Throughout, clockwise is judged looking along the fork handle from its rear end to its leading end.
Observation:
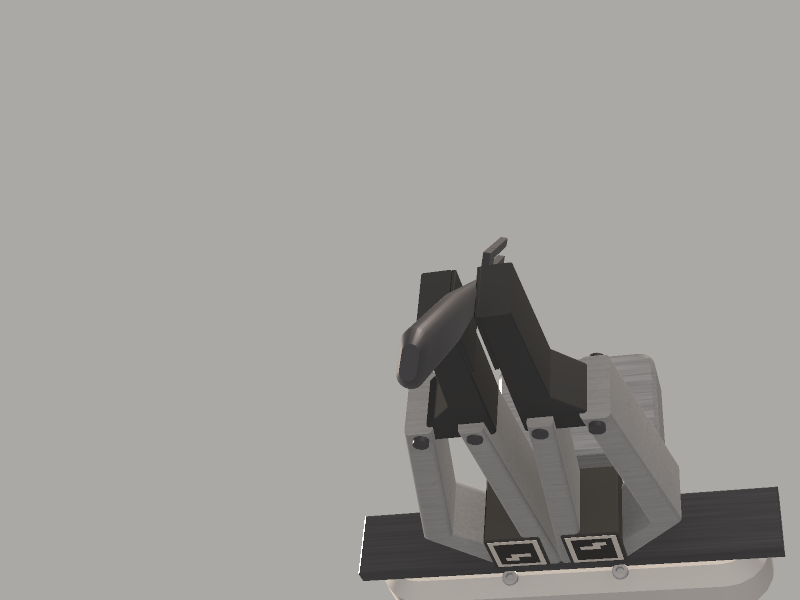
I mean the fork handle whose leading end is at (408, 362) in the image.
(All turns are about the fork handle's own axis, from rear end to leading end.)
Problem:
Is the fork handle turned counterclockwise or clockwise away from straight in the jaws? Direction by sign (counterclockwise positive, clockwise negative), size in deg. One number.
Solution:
17
